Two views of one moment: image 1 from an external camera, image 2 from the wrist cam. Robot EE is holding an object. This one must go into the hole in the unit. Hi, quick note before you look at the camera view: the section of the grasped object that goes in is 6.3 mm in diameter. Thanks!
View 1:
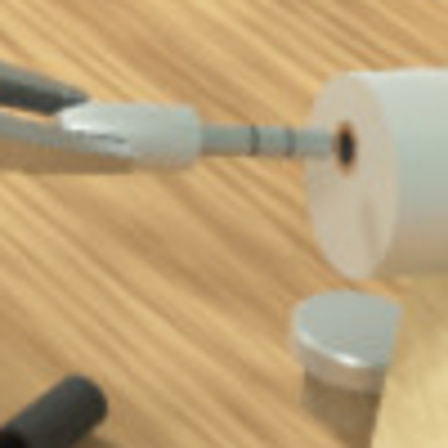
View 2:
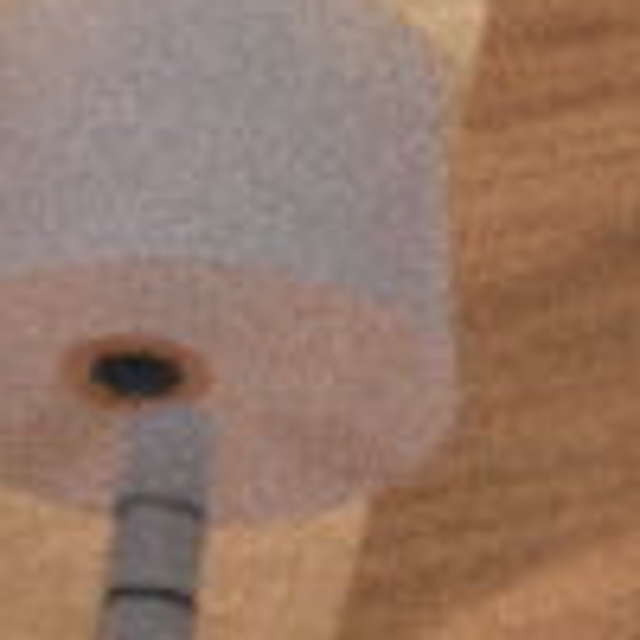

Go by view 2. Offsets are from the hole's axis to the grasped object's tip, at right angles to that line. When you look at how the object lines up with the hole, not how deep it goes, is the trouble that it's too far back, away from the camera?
No

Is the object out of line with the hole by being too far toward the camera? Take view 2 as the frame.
Yes

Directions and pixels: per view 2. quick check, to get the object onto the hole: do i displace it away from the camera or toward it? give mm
away from the camera, 2.7 mm

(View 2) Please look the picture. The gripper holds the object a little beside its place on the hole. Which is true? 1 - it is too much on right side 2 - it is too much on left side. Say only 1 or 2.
1

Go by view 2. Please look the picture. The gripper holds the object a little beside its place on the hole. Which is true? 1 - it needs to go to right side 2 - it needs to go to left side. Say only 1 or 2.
2
